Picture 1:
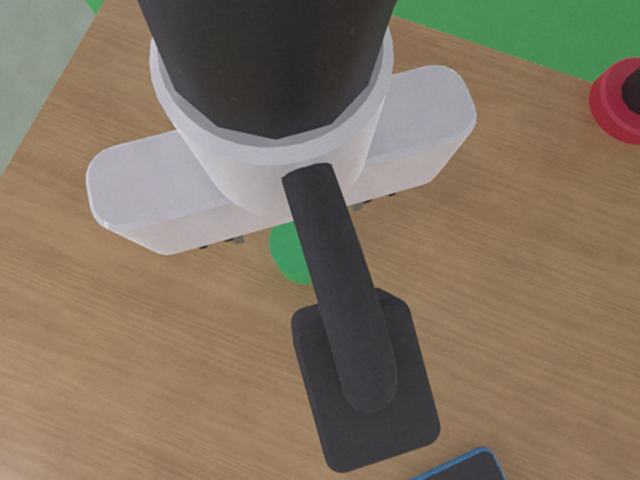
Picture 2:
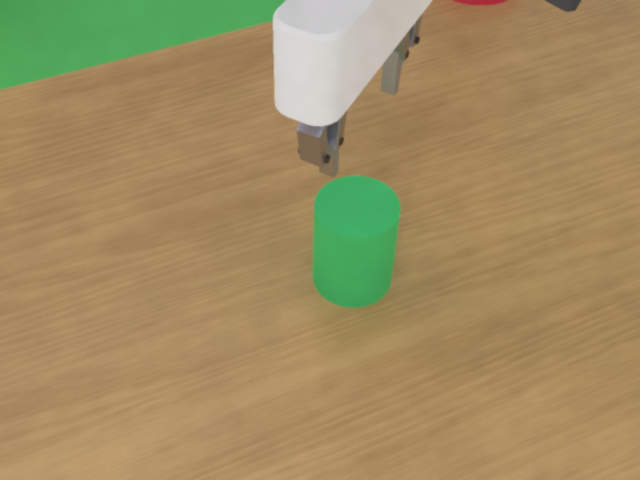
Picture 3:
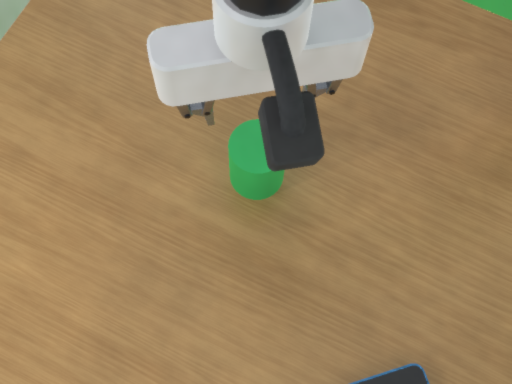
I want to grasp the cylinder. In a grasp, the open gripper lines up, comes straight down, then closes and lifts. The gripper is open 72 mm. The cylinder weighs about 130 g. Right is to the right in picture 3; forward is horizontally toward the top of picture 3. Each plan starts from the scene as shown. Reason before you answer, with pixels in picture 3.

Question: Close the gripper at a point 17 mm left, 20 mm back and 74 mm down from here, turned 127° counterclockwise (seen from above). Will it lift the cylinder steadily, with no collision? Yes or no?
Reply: Open fingertips: (207, 145) and (266, 195)
Their height above the table: 57 mm
Way in: clear.
The fingers overlap it by 11 mm from their tips.
They meet a corner or a slope.
That's too steep for friction to hold.
Answer: No

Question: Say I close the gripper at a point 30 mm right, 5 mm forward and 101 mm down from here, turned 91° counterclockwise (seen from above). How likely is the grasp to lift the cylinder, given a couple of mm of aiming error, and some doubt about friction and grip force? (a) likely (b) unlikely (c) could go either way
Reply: Open fingertips: (279, 123) and (296, 192)
Their height above the table: 30 mm
Way in: clear.
The fingers overlap it by 38 mm from their tips.
They meet a corner or a slope.
That's too steep for friction to hold.
Answer: b

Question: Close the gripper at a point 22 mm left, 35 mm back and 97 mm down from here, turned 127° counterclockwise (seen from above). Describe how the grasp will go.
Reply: Open fingertips: (203, 170) and (260, 220)
Their height above the table: 33 mm
Way in: clear.
Between the pads: nothing. They close 10 mm to the side of it.
Answer: The fingers miss it, and close on air.

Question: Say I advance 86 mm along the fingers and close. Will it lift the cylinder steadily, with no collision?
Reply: Open fingertips: (217, 162) and (294, 148)
Their height above the table: 45 mm
Way in: clear.
The fingers overlap it by 23 mm from their tips.
Width at the pads: 52 mm
Once gripped, the pads press on it head-on.
Weight: about 130 g
Center of mass: (257, 161), 1 mm horizontally from the middle of where it's gripped
The pads can hold that.
Answer: Yes.

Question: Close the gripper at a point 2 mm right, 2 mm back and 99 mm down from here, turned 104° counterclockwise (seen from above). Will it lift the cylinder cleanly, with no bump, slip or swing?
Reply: Open fingertips: (241, 132) and (274, 196)
Their height above the table: 31 mm
Way in: clear.
The fingers overlap it by 37 mm from their tips.
Width at the pads: 54 mm
Once gripped, the pads press on it about 5° from head-on.
Weight: about 130 g
Center of mass: (257, 161), 1 mm horizontally from the middle of where it's gripped
The pads can hold that.
Answer: Yes.
